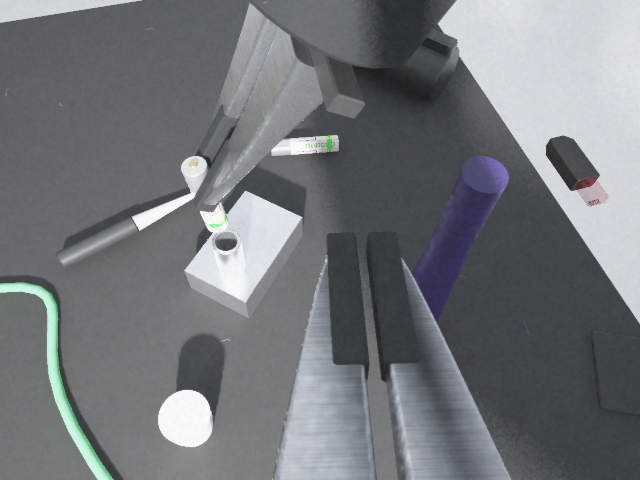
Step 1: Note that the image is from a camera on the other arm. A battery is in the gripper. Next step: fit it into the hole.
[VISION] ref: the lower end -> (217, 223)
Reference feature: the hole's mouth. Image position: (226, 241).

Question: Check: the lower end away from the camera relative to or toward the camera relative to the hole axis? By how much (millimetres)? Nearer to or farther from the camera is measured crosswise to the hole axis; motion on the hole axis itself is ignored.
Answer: Away, 5.6 mm
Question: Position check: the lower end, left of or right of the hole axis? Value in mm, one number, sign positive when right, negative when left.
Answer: -1.9
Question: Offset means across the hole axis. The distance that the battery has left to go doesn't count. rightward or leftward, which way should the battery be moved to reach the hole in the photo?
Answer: rightward
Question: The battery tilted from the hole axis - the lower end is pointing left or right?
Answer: Right
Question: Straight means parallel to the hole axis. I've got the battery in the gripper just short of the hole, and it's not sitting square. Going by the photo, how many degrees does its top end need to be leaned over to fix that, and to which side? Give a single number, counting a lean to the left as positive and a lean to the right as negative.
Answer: -5°
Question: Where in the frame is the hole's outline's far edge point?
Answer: (224, 232)
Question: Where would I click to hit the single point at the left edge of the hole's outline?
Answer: (215, 243)
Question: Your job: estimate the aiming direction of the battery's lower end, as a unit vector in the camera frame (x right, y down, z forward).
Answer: [0.05, 0.50, 0.87]
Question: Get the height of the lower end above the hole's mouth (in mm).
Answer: 8.2 mm
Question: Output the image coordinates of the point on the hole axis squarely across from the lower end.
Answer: (224, 232)
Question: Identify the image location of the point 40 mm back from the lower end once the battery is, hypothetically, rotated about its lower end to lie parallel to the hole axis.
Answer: (204, 170)
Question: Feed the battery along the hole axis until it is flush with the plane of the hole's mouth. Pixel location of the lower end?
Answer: (220, 232)
